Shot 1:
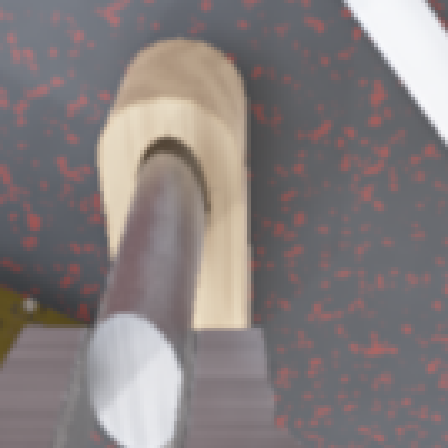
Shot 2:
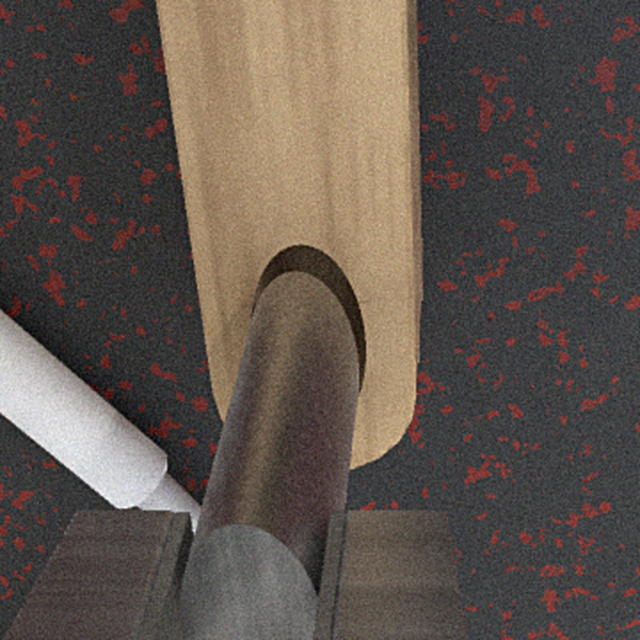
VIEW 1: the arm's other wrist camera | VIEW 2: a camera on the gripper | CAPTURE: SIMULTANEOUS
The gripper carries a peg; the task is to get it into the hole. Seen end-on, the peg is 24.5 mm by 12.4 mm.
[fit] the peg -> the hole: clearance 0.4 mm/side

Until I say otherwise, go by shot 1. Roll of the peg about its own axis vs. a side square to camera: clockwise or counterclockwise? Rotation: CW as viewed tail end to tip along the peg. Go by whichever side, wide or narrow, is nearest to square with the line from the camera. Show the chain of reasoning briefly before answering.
Across its tip, its midline runs from [133, 217] to [205, 217]
Square to the camera, that would run from [134, 210] to [204, 224]
So it's rolled about 14° counterclockwise
So: Counterclockwise

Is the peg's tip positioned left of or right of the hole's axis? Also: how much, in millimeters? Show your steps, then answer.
Tip at [169, 217], hole at [172, 201]
Gap along the axis ≈ 5.4 mm
Pushed straight in, it lands at [172, 201]
Its miss has a component of 0.0 px right
Scale that way ≈ 5.69 px/mm
Offset = 0.0 / 5.69 = 0.0 mm
So: 0.0 mm
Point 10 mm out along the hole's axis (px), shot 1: [166, 231]
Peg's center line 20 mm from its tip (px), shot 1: [155, 286]
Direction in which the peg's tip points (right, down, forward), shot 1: [0.01, -0.61, 0.79]
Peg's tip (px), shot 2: [304, 368]
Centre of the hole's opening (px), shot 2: [309, 343]
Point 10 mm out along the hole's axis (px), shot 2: [300, 391]
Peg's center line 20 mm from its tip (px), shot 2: [284, 476]
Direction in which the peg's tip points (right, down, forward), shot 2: [0.01, -0.61, 0.79]
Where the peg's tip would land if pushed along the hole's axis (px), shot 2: [309, 343]
